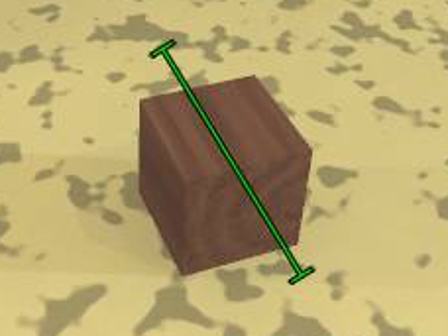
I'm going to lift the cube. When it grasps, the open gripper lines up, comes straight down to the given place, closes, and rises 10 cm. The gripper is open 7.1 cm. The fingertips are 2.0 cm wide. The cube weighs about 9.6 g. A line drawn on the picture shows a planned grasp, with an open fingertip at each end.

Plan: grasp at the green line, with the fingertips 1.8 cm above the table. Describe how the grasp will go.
It's held firmly, and lifts cleanly.
